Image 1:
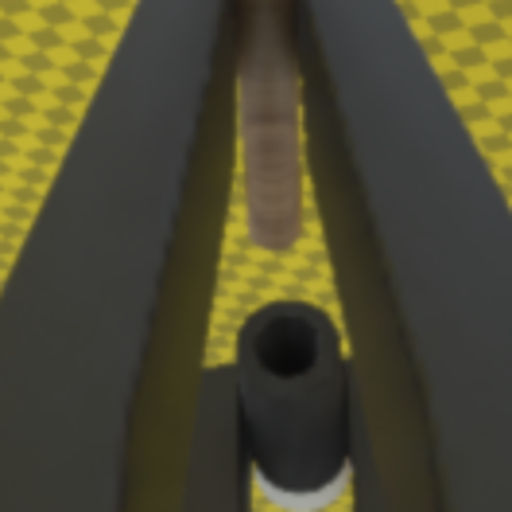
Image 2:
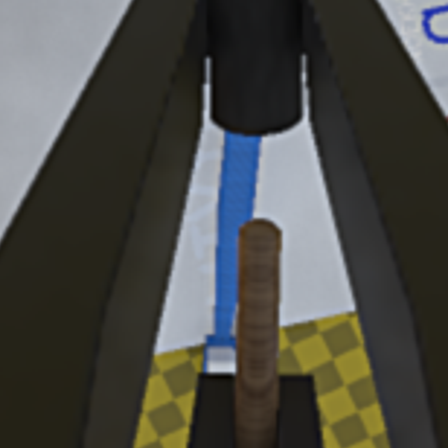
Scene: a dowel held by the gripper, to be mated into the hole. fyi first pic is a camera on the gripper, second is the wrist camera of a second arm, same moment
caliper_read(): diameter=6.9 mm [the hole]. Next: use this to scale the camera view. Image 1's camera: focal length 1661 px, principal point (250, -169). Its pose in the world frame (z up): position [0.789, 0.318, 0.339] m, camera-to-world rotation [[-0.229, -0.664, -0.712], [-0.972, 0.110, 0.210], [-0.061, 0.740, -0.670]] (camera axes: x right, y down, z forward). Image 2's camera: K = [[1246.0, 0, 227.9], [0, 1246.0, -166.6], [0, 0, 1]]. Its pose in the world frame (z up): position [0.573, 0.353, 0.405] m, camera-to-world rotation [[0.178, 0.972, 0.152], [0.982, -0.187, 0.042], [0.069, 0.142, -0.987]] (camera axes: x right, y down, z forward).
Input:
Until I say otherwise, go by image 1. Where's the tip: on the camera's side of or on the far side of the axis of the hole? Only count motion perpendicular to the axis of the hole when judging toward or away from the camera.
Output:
Far side

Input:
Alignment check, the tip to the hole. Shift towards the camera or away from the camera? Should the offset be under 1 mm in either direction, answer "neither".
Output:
Towards

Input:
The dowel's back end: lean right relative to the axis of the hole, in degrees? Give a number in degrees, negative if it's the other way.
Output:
3

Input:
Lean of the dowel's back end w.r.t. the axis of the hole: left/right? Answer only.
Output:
Right

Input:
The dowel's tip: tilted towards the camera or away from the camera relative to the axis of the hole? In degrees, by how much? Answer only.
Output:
1° towards
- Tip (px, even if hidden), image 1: (275, 230)
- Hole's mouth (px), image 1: (287, 345)
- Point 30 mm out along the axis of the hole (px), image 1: (267, 185)
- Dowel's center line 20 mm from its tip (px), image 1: (269, 106)
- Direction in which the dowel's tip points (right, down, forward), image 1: [0.04, 0.73, 0.69]
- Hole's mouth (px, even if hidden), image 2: (256, 118)
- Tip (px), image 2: (260, 226)
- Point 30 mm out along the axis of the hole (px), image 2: (262, 345)
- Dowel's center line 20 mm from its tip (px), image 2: (256, 367)
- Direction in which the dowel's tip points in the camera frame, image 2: [0.02, -0.98, -0.21]
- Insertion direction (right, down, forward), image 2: [-0.03, -0.98, -0.19]
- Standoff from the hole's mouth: 16.1 mm
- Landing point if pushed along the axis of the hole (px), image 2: (257, 105)
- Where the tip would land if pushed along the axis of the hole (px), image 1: (285, 312)
